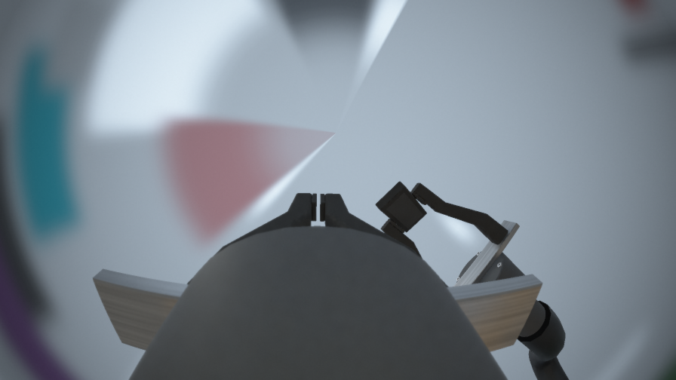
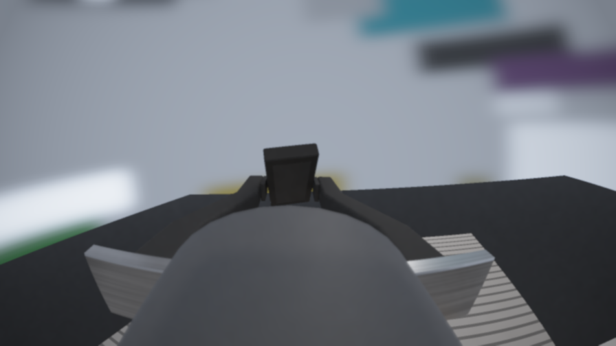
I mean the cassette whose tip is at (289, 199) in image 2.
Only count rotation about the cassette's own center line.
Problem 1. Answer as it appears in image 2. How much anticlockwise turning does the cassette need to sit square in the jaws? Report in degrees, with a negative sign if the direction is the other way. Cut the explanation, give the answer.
-9
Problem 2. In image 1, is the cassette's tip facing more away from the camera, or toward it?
Toward
